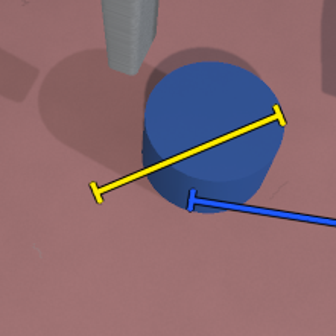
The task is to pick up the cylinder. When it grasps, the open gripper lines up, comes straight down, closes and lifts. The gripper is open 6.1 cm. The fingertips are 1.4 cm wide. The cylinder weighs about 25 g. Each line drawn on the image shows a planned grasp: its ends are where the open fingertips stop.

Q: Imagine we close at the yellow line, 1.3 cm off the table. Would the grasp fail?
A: No.
